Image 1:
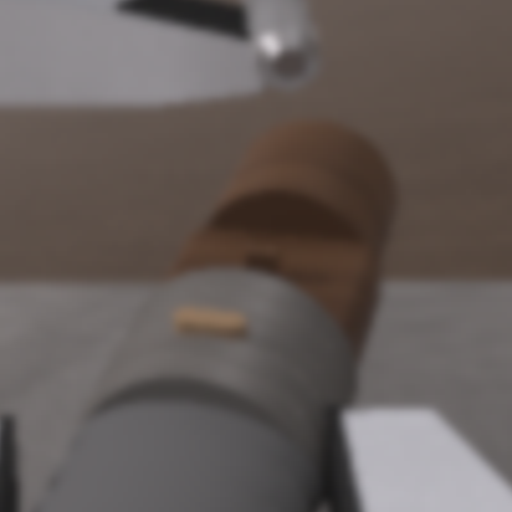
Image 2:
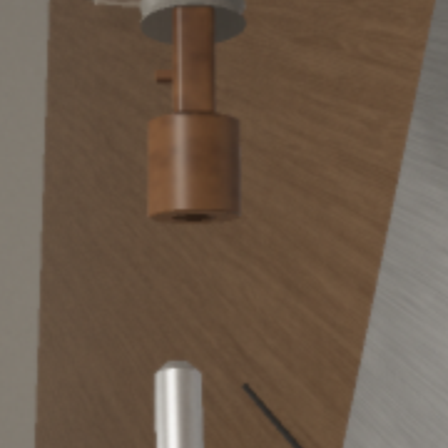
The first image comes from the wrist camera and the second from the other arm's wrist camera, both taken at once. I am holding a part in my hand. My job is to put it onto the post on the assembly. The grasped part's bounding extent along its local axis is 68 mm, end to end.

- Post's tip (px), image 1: (289, 63)
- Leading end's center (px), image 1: (317, 192)
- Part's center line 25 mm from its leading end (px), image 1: (262, 317)
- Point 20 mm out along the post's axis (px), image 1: (305, 134)
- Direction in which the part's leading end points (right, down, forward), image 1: [0.27, -0.38, 0.88]
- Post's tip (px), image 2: (177, 363)
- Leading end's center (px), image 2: (195, 217)
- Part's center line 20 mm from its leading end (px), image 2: (193, 102)
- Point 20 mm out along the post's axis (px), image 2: (174, 250)
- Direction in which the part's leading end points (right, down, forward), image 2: [0.01, 1.00, -0.02]
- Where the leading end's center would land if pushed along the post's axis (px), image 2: (200, 364)
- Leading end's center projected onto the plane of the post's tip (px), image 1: (294, 94)

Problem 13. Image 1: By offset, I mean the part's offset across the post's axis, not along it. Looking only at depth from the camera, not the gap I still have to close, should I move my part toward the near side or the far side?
Toward the near side.

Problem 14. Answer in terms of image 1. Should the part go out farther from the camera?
No

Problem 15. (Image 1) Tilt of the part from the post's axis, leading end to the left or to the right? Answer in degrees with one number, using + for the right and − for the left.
16

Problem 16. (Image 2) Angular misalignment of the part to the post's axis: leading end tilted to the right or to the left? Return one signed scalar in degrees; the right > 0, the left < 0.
-1

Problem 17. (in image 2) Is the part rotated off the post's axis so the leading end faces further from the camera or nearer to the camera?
Further

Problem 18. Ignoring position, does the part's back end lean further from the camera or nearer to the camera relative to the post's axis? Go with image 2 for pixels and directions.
Nearer
